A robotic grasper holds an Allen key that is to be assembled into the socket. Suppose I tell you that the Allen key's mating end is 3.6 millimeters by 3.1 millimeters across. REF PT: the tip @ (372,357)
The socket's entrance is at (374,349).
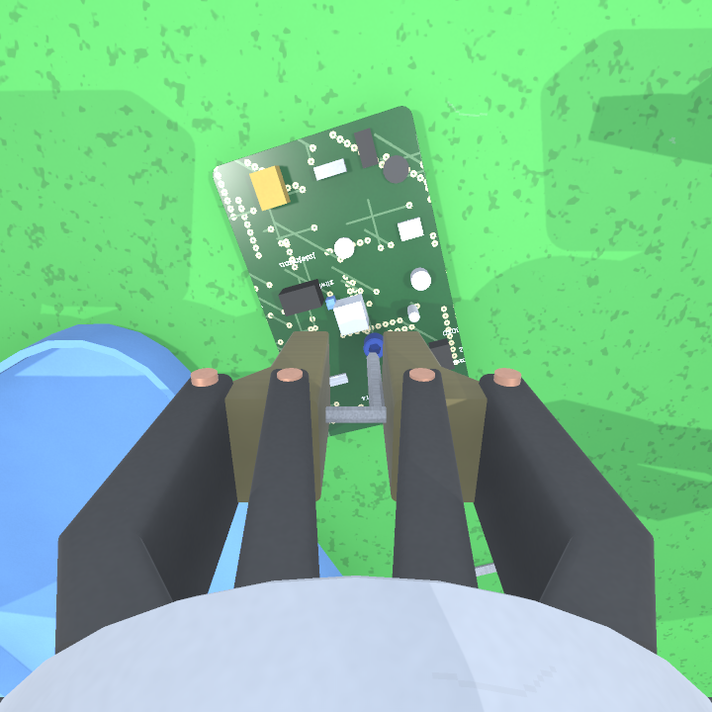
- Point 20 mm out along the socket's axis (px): (374,378)
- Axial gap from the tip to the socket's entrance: 5.7 mm
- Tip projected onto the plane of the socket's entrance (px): (372,349)

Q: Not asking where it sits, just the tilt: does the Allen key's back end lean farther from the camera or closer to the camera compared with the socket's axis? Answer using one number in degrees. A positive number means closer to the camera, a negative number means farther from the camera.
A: 0

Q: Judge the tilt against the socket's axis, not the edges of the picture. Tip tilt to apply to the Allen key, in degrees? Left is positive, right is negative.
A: -2°

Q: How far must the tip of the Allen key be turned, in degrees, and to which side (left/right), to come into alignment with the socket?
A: 2 degrees, right

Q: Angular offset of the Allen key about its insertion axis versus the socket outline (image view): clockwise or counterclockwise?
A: clockwise

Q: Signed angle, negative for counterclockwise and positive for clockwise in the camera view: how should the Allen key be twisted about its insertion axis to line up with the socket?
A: -16°
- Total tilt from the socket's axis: 2°
